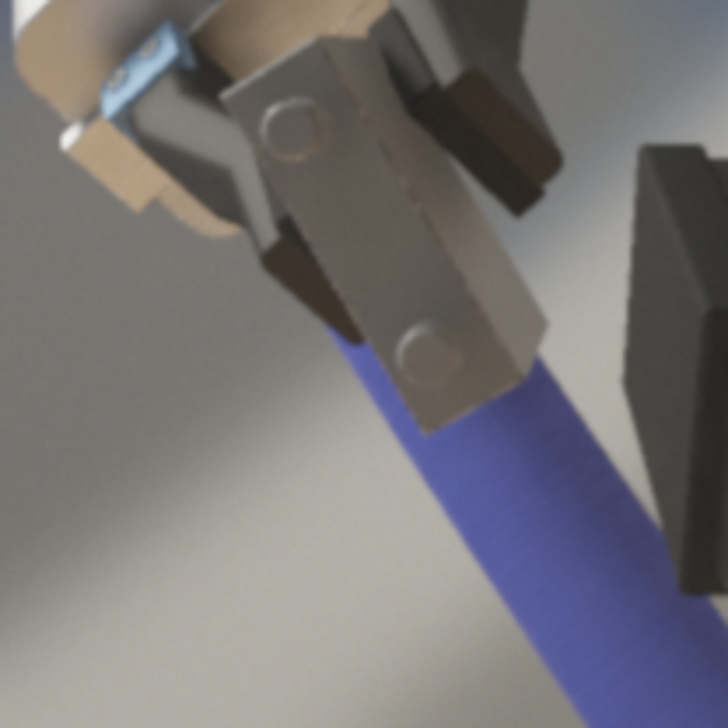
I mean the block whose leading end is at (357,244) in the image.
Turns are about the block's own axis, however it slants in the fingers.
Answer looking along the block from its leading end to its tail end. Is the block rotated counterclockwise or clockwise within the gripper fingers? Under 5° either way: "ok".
Clockwise
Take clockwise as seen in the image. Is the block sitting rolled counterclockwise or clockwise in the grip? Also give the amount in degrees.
Clockwise, 11°
